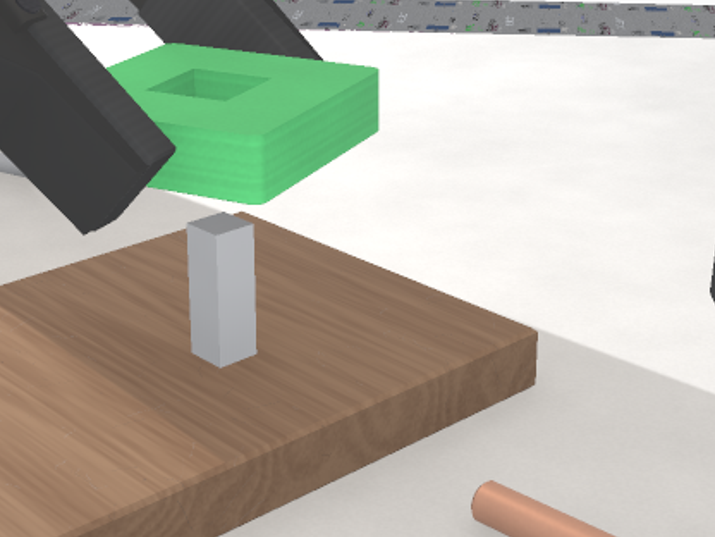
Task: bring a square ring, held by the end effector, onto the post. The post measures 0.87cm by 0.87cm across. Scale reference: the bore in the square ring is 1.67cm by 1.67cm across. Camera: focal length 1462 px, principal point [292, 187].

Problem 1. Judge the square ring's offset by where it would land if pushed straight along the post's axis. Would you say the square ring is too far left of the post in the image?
Yes
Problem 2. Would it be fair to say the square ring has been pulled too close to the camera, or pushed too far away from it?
pushed
